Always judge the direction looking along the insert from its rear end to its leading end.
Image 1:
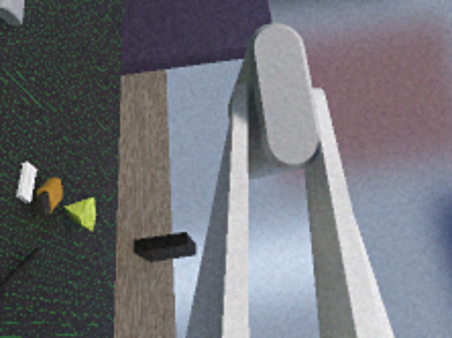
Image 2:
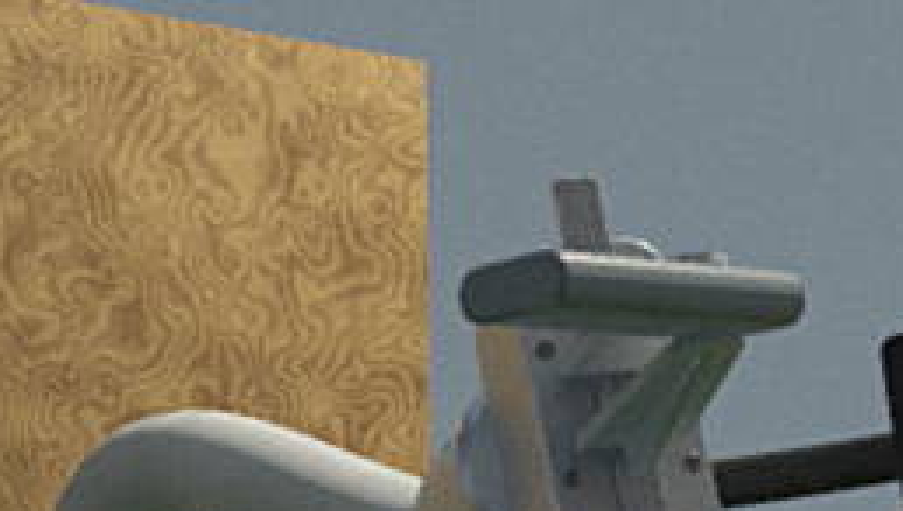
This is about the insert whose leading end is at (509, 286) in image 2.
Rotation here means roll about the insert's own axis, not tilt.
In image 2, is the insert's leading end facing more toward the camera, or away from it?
toward
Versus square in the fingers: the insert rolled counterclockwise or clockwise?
counterclockwise
